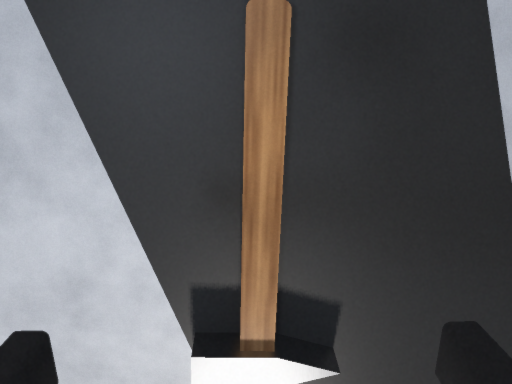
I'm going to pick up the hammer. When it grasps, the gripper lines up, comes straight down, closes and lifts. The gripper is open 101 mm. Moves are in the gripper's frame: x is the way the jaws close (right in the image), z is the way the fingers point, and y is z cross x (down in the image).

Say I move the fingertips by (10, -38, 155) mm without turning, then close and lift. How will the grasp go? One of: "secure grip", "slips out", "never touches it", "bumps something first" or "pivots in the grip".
pivots in the grip

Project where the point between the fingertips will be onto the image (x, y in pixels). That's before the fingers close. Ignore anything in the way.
(262, 112)

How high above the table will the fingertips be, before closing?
8 mm
